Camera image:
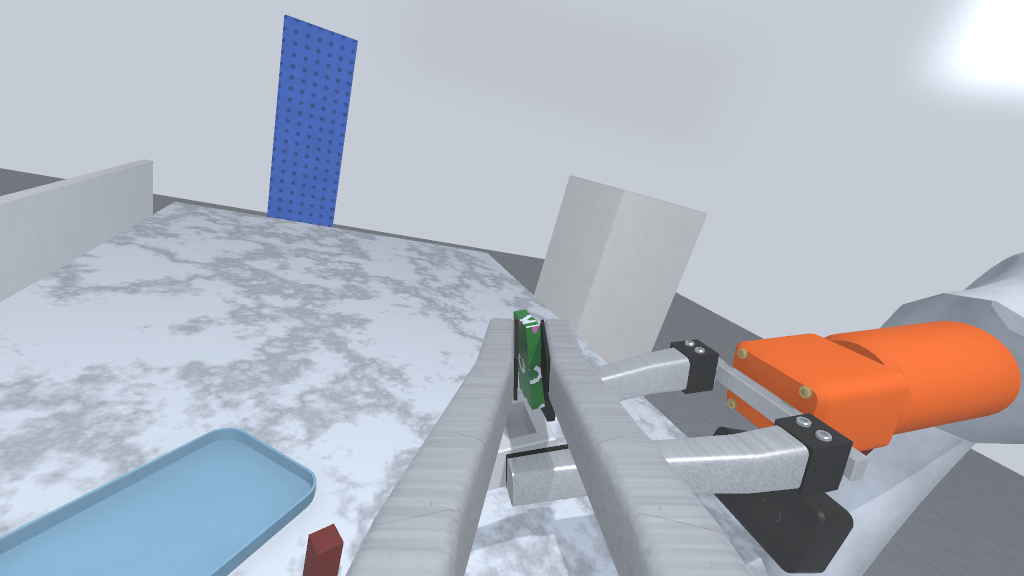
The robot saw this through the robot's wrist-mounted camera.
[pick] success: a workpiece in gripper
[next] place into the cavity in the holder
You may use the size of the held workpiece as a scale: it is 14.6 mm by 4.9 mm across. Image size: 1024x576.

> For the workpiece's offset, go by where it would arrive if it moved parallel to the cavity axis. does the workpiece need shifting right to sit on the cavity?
no
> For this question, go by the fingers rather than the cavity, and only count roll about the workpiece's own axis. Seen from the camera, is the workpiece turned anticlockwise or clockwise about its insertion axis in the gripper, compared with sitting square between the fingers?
Anticlockwise
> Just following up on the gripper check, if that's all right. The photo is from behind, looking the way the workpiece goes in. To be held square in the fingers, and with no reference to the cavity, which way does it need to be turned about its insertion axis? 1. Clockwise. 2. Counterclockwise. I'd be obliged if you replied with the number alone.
1
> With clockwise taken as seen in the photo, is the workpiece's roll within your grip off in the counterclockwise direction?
Yes
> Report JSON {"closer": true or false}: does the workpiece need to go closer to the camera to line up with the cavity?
{"closer": false}
